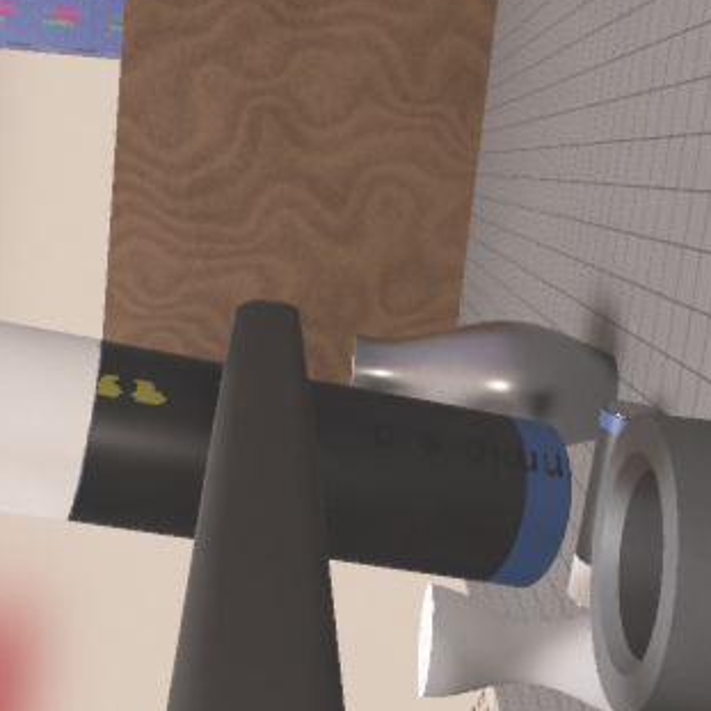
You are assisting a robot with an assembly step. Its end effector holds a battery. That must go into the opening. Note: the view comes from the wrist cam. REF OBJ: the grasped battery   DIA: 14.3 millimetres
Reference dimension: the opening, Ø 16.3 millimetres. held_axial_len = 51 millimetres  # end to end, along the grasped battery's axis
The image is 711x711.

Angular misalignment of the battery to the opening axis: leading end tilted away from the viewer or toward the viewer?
Away
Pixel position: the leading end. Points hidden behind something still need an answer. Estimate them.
[532, 504]
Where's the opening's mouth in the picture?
[628, 561]
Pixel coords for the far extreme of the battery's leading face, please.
[496, 501]
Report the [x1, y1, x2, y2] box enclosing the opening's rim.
[603, 467, 657, 658]
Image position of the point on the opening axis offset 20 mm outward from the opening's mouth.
[397, 536]
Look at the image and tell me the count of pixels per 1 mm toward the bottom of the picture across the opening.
11.7
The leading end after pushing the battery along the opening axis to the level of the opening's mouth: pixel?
[637, 515]
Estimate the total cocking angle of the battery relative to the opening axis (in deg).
16°
